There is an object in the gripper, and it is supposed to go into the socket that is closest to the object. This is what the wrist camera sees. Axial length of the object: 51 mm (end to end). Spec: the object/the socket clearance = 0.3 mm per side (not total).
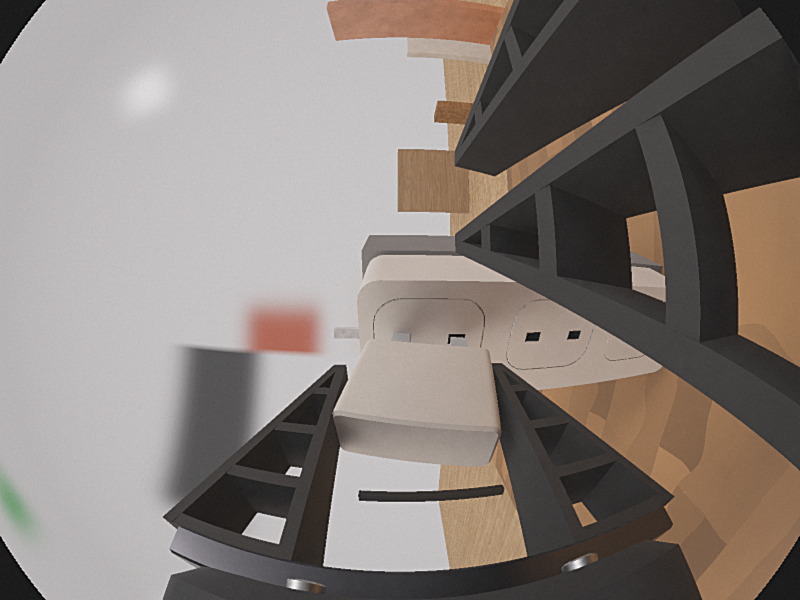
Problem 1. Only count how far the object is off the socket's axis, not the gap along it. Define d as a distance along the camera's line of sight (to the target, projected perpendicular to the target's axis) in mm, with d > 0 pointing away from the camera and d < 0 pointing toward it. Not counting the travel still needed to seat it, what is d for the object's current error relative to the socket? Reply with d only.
-1.4
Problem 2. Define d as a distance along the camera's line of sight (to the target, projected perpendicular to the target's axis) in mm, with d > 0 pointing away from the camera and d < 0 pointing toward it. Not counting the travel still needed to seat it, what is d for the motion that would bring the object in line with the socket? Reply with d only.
1.4
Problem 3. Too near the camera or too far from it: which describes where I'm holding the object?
Too near the camera.
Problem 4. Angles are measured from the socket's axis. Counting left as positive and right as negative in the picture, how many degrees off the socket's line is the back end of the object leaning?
9°
